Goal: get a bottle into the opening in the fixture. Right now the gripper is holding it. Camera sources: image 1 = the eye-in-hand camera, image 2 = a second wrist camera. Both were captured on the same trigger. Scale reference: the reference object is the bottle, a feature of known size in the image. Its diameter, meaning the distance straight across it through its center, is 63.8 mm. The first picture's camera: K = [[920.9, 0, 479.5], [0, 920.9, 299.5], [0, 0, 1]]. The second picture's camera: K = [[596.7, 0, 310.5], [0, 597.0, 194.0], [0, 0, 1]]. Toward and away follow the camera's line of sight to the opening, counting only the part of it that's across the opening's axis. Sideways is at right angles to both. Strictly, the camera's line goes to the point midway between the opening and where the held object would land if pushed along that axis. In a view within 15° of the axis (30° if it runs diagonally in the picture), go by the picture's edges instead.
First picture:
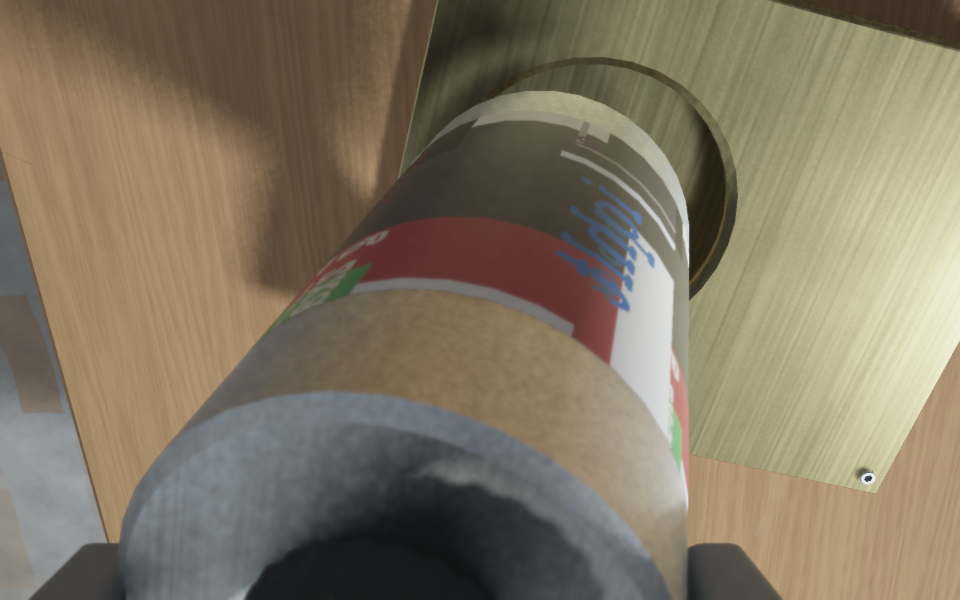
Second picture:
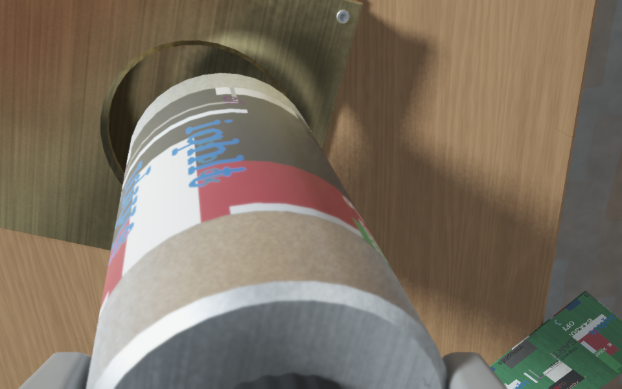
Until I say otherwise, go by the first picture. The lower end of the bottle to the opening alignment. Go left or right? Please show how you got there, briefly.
Leading end at [544, 229], opening at [583, 211]
Gap along the axis ≈ 15.8 mm
Pushed straight in, it lands at [540, 204]
Its miss has a component of 41.3 px left
Scale that way ≈ 4.16 px/mm
Offset = 41.3 / 4.16 = 9.9 mm
Answer: right
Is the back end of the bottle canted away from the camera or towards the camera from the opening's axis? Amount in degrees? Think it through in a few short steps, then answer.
Leading end at [544, 229]
50 mm back along its center line: [505, 332]
If it were straight, that would be at [561, 335]
The difference has a component of 12.1 px towards the camera
At about 4.95 px/mm, that's 12.1 / 4.95 = 2.4 mm
Its back end leans asin(2.4 / 50) = 3° that way, so its leading end points away from the camera
Answer: towards, 3°
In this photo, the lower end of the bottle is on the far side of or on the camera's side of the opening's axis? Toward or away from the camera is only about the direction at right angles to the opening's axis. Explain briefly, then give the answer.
The first picture: leading end at [544, 229], opening at [583, 211]
The second picture: leading end at [223, 161], opening at [200, 140]
Let g be the gap along the axis, d the offset away from the first picture's camera, and s the offset to the right in the first picture
s ≈ -9.9 mm
In the first picture it looks 1.3 mm out along the axis: 0.37 g + 0.93 d + 0.05 s = 1.3
In the second picture it looks 3.3 mm out along the axis: 0.4 g - 0.69 d + 0.6 s = 3.3
Solving: g = 15.7 mm, d = -4.3 mm
Answer: camera's side
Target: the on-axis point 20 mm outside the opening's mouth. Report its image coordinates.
[592, 243]
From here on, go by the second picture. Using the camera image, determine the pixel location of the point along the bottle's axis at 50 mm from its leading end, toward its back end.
[236, 230]
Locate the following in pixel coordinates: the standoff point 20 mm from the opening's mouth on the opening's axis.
[190, 161]
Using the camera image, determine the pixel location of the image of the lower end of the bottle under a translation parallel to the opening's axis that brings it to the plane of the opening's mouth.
[228, 144]
